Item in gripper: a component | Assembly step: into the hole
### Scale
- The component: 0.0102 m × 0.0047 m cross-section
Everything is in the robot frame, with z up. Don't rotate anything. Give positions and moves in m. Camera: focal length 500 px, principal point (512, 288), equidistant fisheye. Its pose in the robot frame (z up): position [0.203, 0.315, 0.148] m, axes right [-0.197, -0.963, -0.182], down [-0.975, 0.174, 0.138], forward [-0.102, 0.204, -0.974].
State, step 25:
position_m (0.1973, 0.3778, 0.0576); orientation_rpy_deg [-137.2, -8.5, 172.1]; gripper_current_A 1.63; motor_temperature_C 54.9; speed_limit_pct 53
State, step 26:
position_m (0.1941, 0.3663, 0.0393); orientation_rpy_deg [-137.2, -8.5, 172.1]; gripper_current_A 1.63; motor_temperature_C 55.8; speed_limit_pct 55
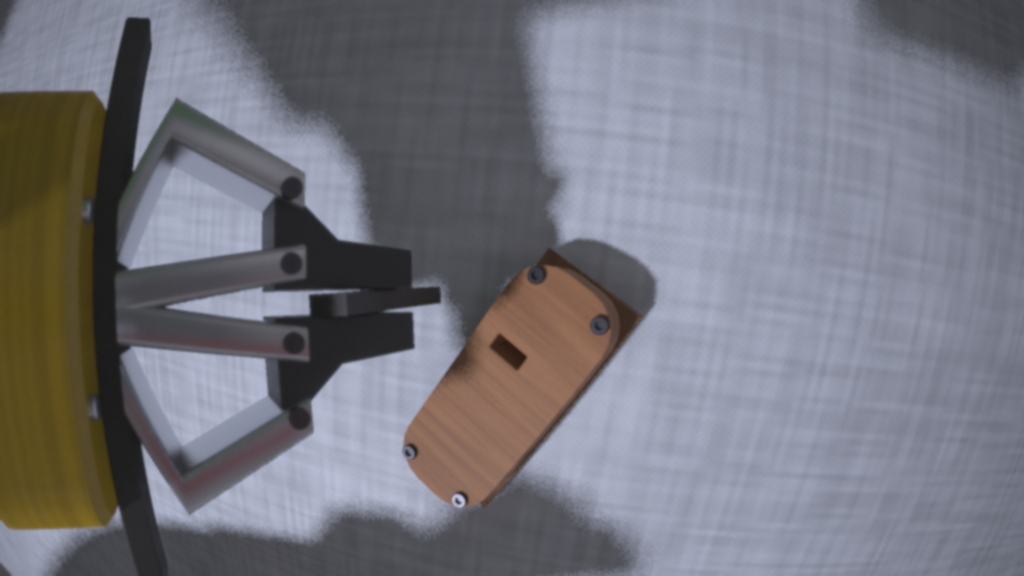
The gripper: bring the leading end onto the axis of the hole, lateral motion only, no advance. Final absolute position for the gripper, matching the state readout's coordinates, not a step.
(0.1761, 0.3496, 0.0452)
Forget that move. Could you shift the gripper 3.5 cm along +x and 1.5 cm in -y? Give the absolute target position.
(0.2291, 0.3513, 0.0393)
